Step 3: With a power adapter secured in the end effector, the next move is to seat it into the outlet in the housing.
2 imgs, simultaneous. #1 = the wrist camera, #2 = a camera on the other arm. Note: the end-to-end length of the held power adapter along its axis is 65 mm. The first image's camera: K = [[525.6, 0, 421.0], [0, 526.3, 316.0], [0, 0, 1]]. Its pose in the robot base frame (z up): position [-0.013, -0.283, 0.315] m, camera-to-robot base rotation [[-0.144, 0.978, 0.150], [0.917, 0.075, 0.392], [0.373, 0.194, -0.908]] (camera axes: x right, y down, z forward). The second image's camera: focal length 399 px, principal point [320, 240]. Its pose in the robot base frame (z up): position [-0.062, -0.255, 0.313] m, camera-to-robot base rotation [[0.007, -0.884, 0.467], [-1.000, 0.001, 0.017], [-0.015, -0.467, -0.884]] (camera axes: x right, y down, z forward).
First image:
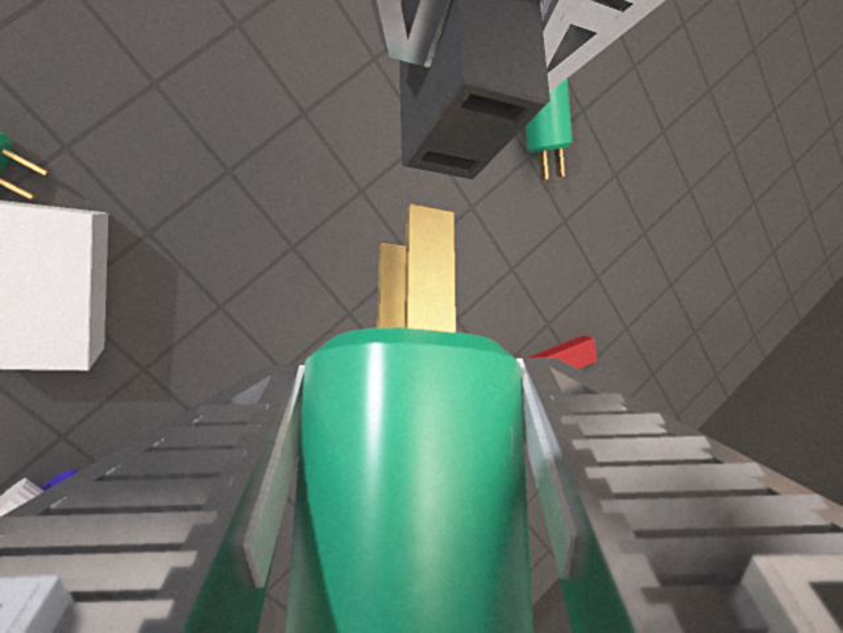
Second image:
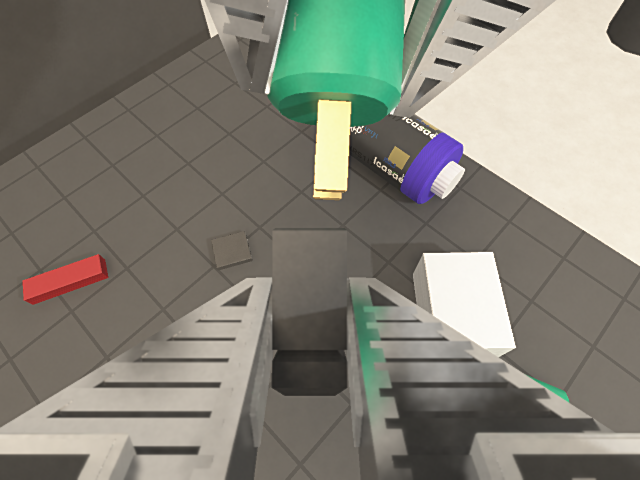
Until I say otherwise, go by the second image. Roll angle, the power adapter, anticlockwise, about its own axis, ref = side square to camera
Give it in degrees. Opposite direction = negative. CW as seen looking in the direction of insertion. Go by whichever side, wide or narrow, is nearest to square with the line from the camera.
+3

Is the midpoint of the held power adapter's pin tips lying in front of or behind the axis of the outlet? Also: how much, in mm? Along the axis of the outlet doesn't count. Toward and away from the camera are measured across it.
11.7 mm behind

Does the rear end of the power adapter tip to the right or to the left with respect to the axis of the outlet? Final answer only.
Right

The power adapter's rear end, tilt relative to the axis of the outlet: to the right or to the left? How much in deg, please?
3° right

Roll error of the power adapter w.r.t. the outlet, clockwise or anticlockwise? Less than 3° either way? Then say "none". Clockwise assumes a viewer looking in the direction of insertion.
none

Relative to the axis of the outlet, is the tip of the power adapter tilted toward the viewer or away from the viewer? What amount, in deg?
1° away

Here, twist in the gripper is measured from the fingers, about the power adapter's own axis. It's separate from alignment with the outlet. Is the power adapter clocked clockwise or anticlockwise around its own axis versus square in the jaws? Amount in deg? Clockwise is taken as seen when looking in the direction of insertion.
21° clockwise
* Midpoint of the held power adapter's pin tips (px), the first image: [414, 228]
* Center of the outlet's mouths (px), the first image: [469, 138]
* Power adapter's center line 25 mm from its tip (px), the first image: [411, 399]
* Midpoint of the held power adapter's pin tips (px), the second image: [328, 196]
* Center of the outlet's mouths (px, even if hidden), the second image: [311, 231]
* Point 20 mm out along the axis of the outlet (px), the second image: [311, 124]
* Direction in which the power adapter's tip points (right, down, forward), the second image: [-0.05, 1.00, -0.02]
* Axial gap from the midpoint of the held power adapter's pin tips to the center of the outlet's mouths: 8.4 mm
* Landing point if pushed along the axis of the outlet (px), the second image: [328, 235]
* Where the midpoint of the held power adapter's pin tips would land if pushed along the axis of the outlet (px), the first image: [412, 176]

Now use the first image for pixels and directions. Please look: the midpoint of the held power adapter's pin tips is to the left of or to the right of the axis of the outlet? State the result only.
Left

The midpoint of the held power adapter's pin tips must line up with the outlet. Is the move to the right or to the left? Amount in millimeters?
8.2 mm right

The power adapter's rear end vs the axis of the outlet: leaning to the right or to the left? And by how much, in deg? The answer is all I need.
2° left

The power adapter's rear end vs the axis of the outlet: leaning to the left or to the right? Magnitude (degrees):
2° left

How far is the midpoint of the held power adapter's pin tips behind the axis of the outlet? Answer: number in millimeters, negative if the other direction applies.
+9.0

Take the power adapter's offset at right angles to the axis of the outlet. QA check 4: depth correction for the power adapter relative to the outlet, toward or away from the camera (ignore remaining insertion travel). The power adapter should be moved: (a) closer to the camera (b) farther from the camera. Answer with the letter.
a
